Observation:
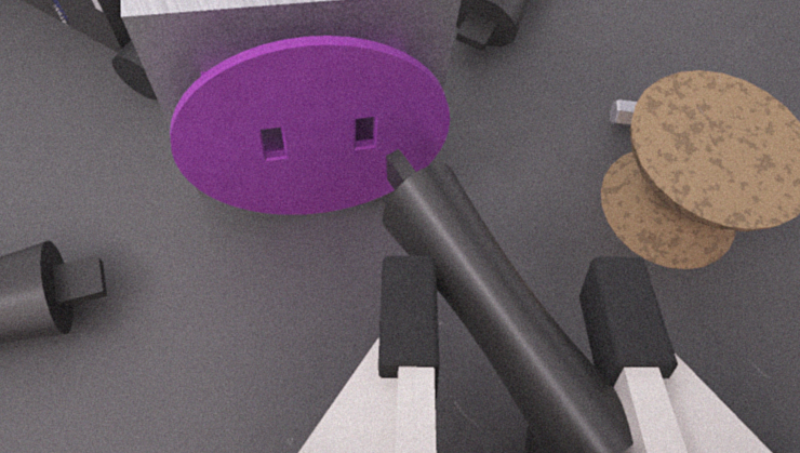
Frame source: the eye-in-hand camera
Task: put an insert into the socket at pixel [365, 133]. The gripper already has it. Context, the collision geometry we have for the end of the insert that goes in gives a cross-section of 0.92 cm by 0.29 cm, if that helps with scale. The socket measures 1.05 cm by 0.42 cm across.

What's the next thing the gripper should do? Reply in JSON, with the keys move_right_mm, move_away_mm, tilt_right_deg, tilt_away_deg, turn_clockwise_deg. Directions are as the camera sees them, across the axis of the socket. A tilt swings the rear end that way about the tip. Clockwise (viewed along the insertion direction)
{"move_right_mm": -4.1, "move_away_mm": 7.0, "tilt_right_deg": -21, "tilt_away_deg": -3, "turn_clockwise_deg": 4}

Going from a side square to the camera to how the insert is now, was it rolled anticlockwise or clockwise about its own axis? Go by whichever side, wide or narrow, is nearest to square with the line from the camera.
clockwise

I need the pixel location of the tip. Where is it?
(392, 164)

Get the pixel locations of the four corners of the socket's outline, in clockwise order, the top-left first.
(356, 120), (375, 117), (374, 146), (356, 148)

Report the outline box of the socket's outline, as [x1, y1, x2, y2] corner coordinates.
[356, 117, 375, 148]

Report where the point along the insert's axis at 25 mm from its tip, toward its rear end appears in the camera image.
(463, 261)

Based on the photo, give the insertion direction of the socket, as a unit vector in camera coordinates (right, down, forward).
[-0.21, -0.88, 0.42]

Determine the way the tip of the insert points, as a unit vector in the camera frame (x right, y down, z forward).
[-0.54, -0.77, 0.33]

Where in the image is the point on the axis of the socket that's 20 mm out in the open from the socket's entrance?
(382, 212)

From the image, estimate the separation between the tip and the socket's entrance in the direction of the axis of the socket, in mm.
13.7

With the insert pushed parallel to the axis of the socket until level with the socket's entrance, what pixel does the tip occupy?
(379, 110)
